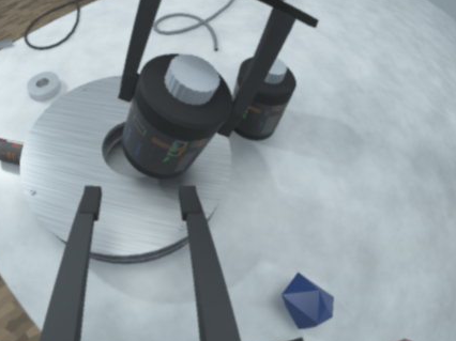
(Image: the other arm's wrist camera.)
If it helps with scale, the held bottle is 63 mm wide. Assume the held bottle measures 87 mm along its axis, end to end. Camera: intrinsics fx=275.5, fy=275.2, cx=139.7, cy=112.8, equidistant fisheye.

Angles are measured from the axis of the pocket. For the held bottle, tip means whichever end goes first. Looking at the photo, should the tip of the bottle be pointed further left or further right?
It should be pointed further right.
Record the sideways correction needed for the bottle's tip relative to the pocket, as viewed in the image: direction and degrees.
Right, 13.9°
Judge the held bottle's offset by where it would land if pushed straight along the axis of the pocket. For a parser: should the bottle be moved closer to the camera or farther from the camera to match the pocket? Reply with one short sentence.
It should be moved farther from the camera.
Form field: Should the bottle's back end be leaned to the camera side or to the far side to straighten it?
The back end should be leaned 4.4° to the far side.
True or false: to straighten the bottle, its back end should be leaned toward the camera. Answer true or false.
false
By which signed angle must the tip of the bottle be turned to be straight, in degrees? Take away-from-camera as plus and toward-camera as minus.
-4.4°
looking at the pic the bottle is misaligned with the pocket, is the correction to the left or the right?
to the left
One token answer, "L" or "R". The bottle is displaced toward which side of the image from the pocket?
R
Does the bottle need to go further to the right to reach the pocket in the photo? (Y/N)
N
